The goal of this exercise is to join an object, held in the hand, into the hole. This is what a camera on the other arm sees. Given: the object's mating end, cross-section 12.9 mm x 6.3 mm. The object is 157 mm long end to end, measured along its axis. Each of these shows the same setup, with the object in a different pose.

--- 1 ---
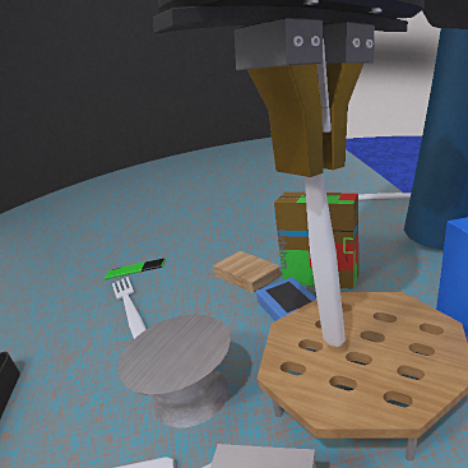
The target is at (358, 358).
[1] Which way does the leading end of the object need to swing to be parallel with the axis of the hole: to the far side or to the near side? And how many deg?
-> near side, 4°
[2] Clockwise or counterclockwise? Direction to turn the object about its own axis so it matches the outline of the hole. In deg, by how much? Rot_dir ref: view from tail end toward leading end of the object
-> clockwise, 2°
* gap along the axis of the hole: 8.8 mm

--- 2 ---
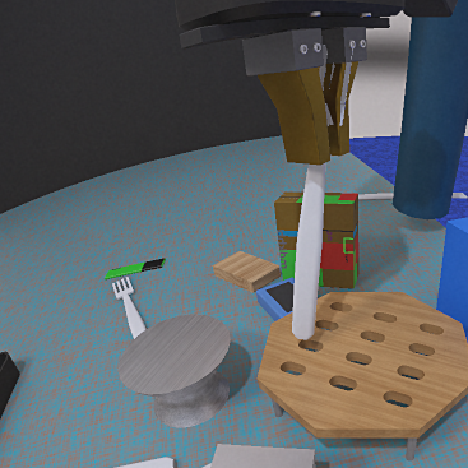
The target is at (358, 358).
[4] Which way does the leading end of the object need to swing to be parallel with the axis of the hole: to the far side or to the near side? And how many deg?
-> far side, 4°
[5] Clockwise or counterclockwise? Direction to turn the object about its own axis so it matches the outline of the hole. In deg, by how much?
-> clockwise, 19°
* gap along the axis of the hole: 8.4 mm

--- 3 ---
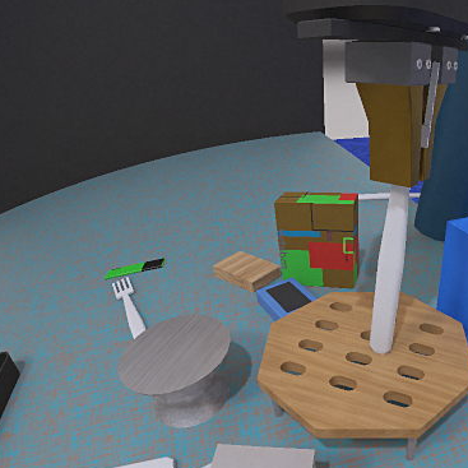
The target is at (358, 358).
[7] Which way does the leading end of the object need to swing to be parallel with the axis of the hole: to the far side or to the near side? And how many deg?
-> 0°
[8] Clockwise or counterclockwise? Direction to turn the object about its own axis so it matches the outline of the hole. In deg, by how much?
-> clockwise, 1°
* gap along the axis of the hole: 0.4 mm

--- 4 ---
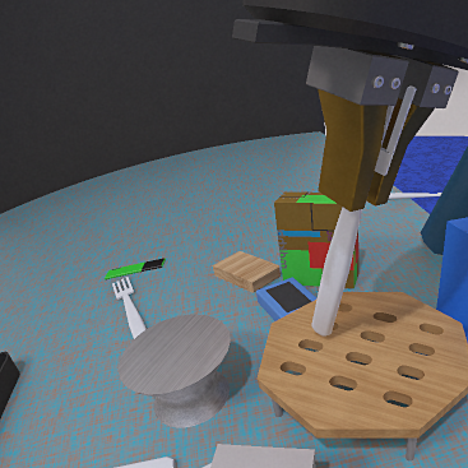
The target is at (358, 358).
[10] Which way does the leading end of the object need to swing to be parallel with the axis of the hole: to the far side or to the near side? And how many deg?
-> near side, 19°
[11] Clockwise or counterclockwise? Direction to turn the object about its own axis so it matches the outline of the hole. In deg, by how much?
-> counterclockwise, 3°
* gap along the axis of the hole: 4.3 mm

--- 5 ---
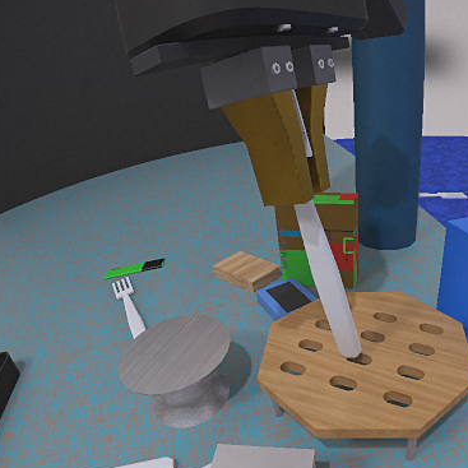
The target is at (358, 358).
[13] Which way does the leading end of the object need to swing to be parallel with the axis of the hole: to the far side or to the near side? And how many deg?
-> near side, 7°
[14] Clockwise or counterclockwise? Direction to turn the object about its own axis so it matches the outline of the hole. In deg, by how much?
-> clockwise, 17°
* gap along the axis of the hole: 0.9 mm

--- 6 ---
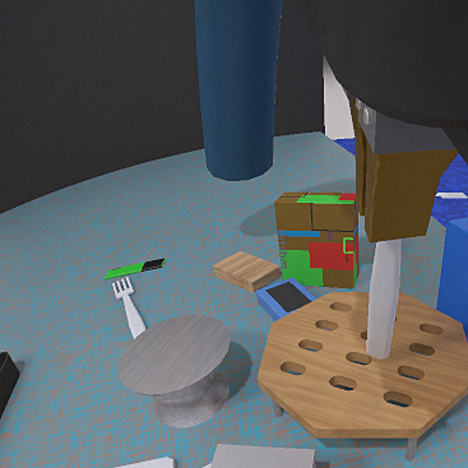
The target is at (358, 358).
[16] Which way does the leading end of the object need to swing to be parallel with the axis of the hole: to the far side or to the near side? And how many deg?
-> near side, 21°
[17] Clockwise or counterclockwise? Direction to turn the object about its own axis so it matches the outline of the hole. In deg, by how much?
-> clockwise, 4°
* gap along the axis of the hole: 6.1 mm

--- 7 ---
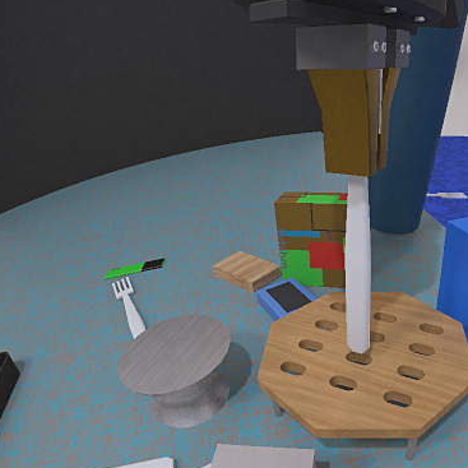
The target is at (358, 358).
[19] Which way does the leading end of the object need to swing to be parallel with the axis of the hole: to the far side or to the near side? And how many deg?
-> 0°
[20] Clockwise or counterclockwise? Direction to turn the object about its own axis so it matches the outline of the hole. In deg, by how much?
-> 0°
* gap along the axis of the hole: 6.3 mm
